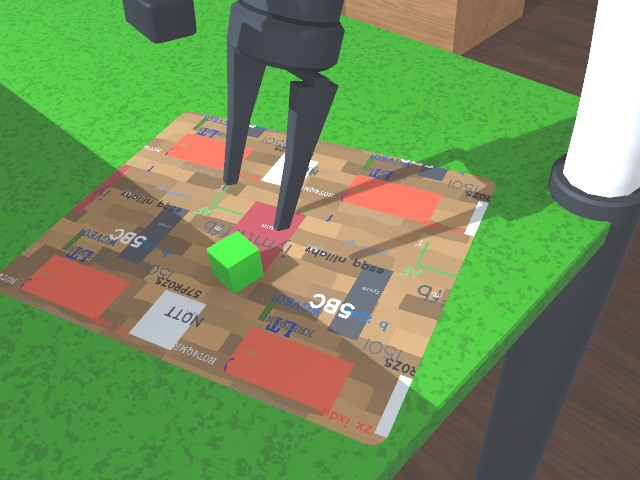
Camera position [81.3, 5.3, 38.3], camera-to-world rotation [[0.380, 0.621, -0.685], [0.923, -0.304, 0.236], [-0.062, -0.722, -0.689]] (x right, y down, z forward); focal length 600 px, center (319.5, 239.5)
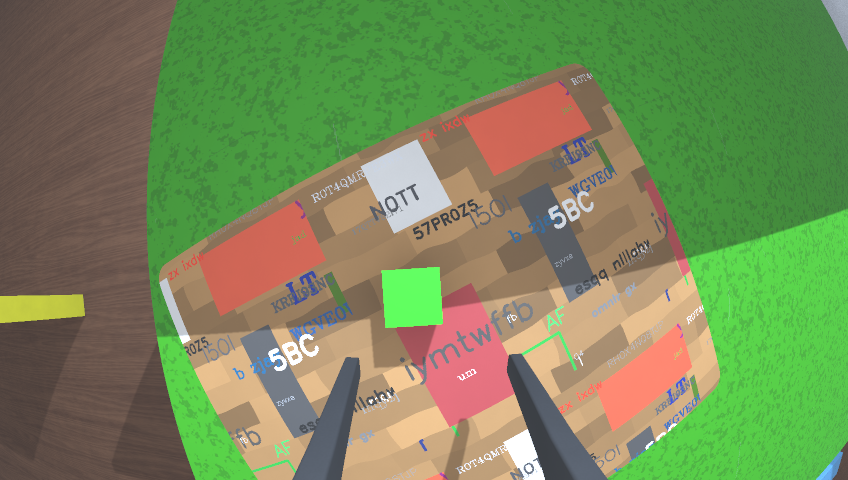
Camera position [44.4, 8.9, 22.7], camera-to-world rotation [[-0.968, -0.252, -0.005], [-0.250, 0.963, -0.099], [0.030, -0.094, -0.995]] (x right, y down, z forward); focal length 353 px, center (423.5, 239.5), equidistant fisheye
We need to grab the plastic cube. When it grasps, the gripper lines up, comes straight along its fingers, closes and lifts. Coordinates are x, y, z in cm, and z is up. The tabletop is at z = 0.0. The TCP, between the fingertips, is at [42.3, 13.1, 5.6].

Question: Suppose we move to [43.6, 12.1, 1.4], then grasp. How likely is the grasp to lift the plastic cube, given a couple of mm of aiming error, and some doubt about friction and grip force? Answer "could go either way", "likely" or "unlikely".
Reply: unlikely

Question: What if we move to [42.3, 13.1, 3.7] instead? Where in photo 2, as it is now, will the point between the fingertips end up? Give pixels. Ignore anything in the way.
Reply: [432, 357]

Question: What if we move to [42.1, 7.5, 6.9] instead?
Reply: [470, 256]

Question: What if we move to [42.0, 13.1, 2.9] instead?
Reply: [435, 355]

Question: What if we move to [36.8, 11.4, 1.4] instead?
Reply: [521, 341]
